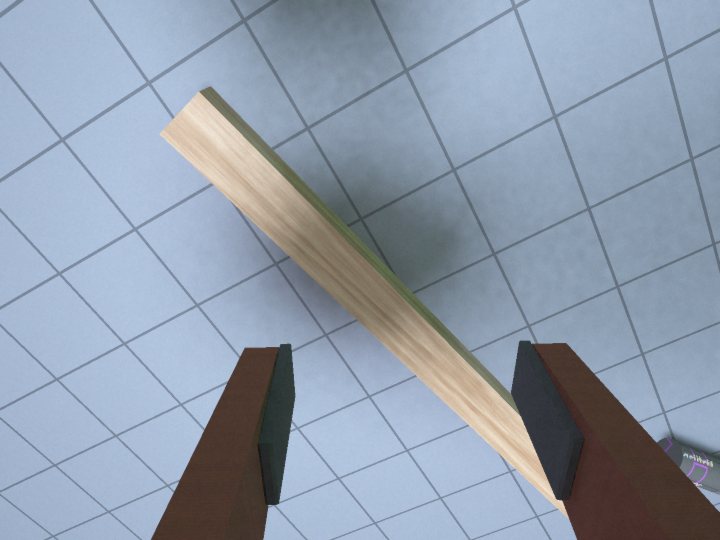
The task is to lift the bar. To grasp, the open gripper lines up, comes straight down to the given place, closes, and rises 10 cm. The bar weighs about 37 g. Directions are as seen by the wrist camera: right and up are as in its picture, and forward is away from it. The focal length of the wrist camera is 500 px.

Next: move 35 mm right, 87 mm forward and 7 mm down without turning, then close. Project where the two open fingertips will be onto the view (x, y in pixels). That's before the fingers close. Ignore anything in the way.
(414, 343) and (535, 341)

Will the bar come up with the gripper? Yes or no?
No
